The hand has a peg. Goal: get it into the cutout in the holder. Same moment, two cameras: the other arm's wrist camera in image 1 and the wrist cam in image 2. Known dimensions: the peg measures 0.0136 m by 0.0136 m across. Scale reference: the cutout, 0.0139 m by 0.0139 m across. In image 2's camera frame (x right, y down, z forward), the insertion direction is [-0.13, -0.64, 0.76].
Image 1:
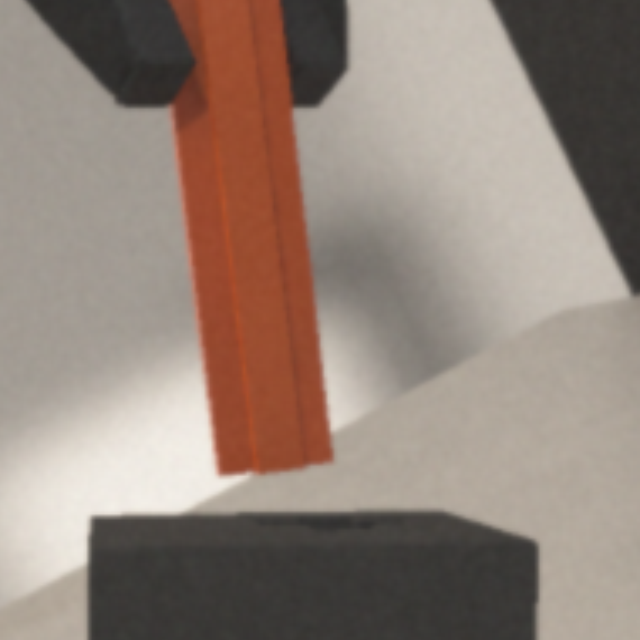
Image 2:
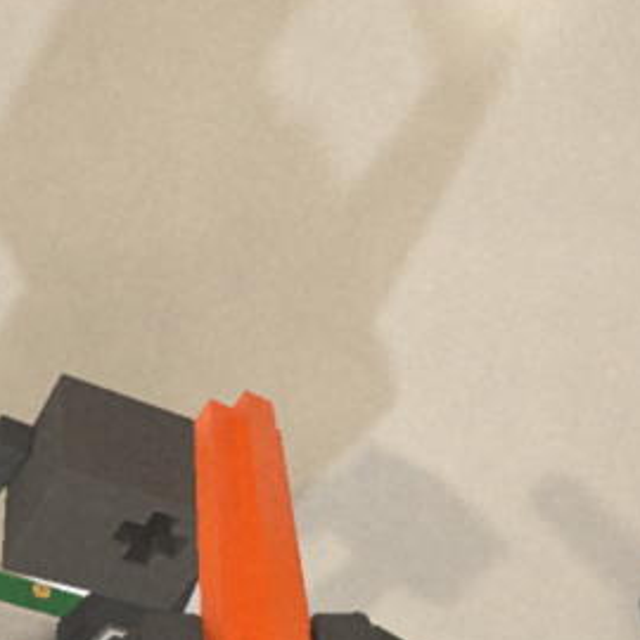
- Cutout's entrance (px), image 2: (151, 540)

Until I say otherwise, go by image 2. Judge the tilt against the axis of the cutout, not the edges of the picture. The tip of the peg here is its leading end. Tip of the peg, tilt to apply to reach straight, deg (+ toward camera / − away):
4°

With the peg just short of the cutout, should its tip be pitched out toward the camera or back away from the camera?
Out toward the camera

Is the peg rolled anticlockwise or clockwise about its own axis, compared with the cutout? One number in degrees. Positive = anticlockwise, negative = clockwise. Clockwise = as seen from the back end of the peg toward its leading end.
0
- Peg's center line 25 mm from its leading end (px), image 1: (248, 257)
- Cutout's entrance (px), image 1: (334, 521)

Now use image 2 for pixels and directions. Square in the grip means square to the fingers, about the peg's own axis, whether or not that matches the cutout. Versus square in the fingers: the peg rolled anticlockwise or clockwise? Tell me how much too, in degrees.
29 degrees clockwise
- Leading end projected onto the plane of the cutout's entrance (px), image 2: (234, 413)
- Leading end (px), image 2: (237, 425)
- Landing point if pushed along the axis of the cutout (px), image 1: (274, 495)
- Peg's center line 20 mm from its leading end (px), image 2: (245, 504)

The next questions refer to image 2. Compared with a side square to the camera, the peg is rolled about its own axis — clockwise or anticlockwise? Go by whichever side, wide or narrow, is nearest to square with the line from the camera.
Clockwise

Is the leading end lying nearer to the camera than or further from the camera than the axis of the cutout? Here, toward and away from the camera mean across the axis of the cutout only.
Nearer

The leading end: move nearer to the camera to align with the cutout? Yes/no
No
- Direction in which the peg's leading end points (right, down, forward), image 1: [0.13, 0.99, 0.09]
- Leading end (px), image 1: (274, 468)

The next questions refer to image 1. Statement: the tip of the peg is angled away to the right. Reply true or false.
true

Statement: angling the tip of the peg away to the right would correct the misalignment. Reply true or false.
false
